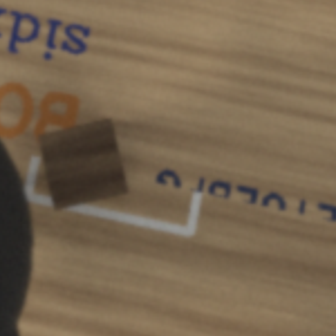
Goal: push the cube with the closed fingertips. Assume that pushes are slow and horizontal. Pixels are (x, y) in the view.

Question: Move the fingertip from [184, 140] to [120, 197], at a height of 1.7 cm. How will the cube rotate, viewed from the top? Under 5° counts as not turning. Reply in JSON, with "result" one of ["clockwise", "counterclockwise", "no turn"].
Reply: {"result": "clockwise"}
